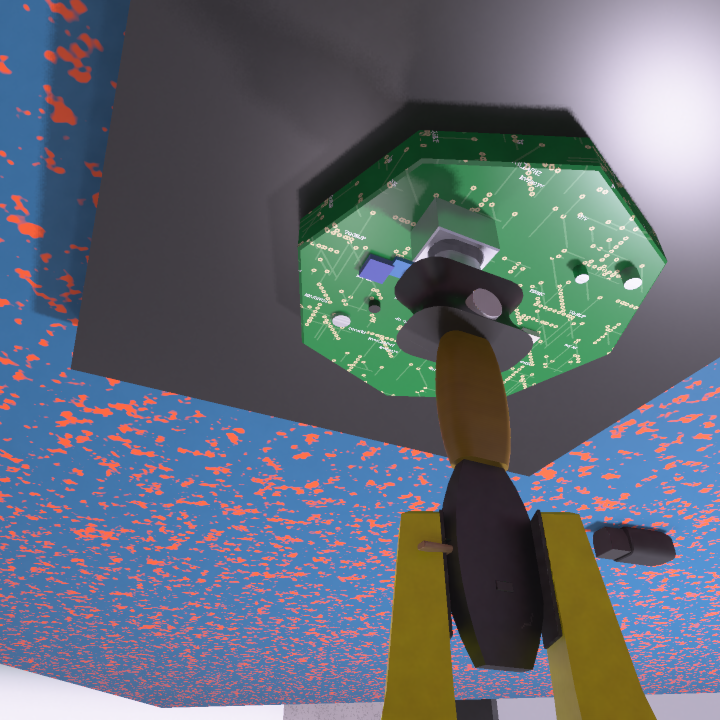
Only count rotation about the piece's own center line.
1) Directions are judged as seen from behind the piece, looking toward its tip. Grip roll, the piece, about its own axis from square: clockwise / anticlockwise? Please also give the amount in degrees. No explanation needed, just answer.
25° clockwise
